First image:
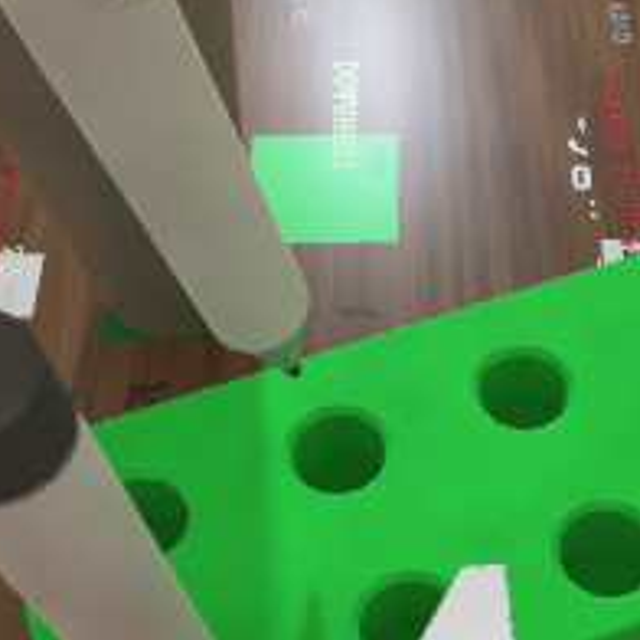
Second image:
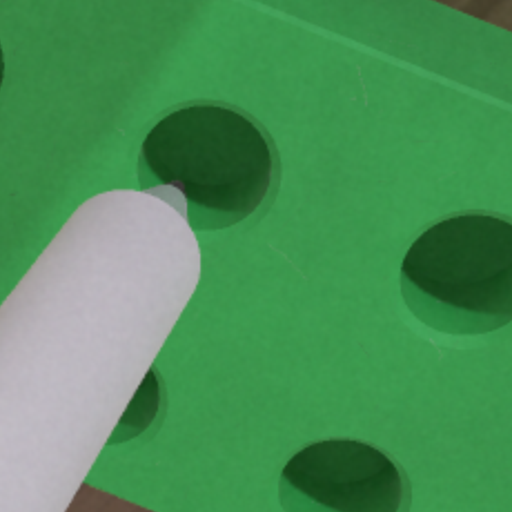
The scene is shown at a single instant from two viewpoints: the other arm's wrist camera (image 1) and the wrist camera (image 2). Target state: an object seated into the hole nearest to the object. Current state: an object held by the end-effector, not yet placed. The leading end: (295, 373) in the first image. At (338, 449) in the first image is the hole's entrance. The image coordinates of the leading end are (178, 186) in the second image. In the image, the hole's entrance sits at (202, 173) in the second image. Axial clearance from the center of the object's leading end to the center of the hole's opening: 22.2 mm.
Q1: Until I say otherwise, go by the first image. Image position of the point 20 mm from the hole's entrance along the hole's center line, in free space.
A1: (326, 395)
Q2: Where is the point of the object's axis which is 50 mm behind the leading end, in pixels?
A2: (205, 211)
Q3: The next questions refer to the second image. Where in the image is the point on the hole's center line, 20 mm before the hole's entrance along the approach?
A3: (191, 226)
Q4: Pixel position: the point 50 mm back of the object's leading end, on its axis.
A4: (66, 350)
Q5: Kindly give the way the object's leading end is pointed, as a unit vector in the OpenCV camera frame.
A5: [0.38, -0.52, 0.76]
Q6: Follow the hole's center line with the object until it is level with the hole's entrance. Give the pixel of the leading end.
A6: (191, 130)
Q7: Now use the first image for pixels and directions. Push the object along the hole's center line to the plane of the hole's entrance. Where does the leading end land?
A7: (310, 435)
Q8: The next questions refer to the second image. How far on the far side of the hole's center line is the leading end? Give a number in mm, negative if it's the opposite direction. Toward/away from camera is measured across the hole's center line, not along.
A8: -7
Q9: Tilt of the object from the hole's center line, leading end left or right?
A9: right
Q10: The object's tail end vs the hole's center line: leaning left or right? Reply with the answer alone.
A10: left
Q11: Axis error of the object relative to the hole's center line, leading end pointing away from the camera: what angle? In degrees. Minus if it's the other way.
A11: -2.0
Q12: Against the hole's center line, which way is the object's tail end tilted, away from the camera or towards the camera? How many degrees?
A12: away, 2.0°
